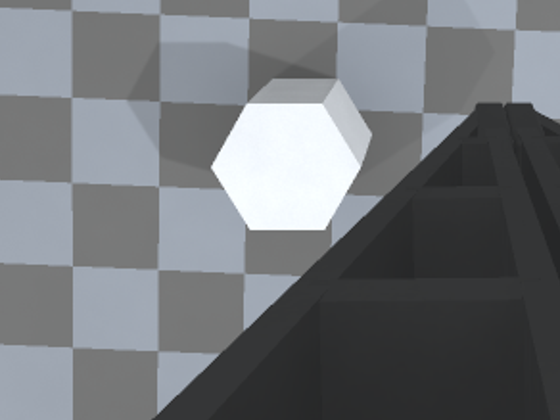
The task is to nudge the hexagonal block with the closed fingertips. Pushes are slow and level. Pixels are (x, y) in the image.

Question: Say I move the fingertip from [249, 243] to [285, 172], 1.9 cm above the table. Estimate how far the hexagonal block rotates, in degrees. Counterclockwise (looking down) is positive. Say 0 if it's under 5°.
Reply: 0
